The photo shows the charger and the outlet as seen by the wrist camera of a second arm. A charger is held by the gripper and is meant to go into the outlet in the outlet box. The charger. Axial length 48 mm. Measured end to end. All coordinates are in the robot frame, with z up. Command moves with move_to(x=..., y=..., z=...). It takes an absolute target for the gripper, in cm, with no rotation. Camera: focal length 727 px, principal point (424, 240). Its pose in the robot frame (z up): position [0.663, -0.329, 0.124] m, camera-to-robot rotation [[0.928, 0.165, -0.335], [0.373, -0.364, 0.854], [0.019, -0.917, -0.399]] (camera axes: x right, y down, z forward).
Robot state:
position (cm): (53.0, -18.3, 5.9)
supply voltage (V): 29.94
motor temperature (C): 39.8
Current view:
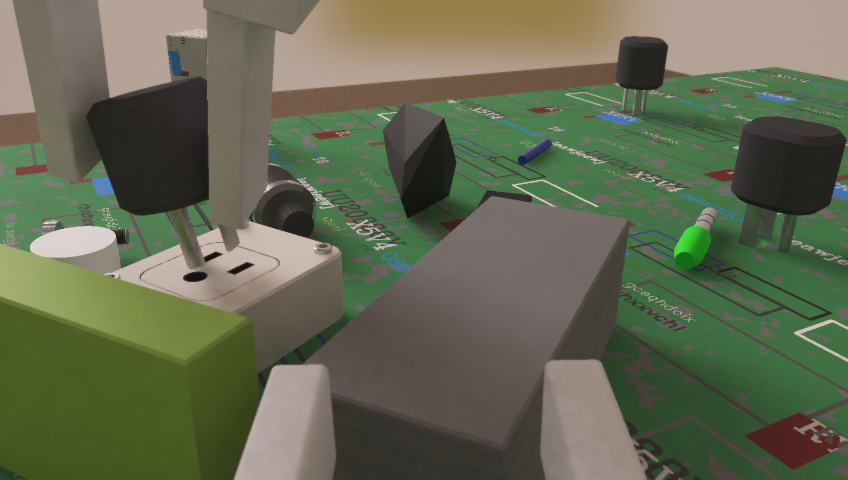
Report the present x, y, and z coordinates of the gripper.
(53.0, -18.3, 5.9)
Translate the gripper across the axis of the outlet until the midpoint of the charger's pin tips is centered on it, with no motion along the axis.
move_to(x=53.0, y=-18.1, z=5.9)
